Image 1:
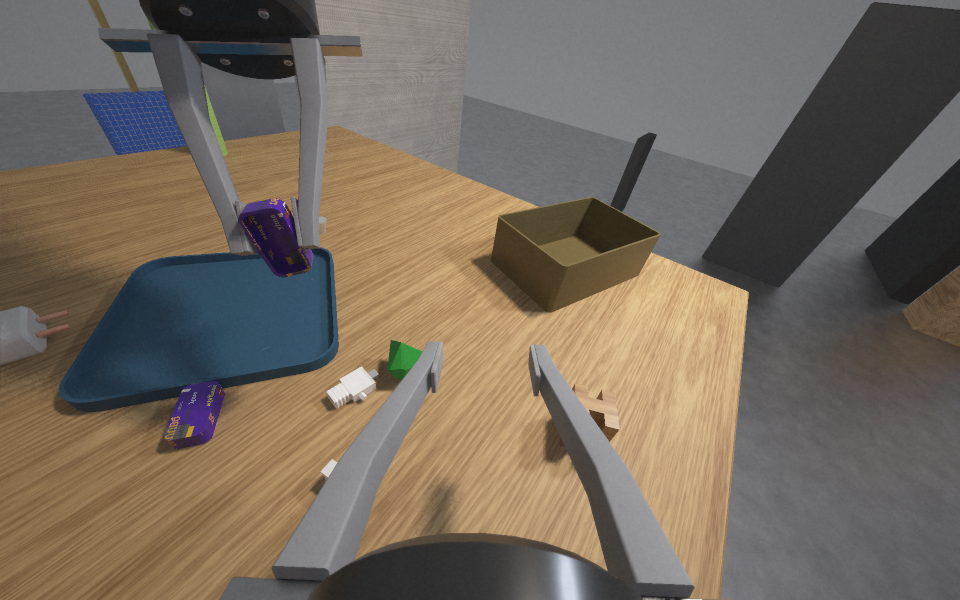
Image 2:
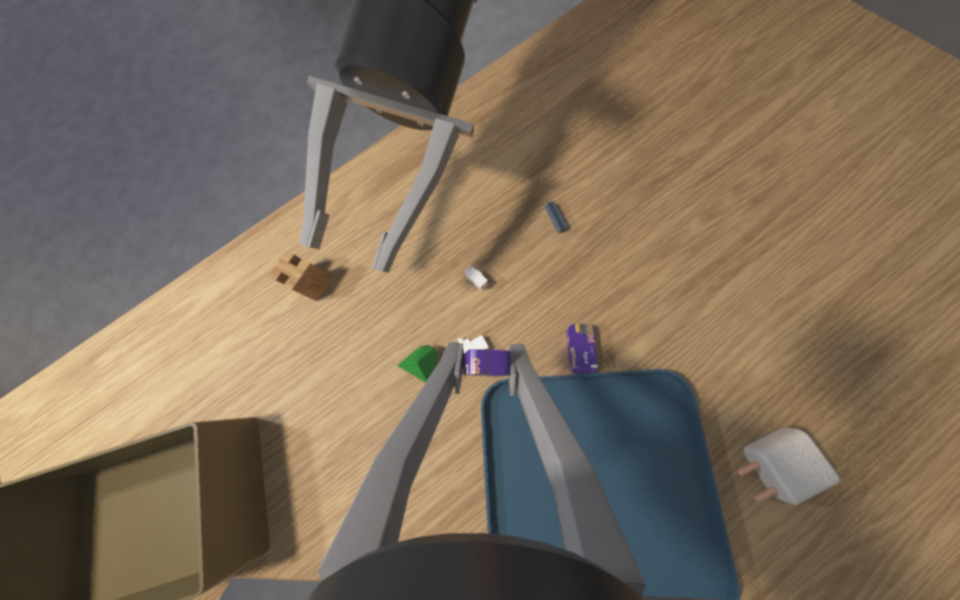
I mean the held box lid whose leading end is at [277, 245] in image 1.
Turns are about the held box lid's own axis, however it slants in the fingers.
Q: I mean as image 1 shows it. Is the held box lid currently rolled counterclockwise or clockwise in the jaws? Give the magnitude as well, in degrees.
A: Counterclockwise, 8 degrees
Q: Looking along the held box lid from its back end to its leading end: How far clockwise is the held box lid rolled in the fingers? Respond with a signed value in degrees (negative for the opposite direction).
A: 8
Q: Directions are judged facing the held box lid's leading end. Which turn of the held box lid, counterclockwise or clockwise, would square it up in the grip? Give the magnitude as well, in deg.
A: Clockwise, 8 degrees
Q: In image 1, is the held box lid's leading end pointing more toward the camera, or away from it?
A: Toward
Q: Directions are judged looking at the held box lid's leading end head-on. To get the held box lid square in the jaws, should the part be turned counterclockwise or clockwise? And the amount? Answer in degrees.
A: Clockwise, 8 degrees
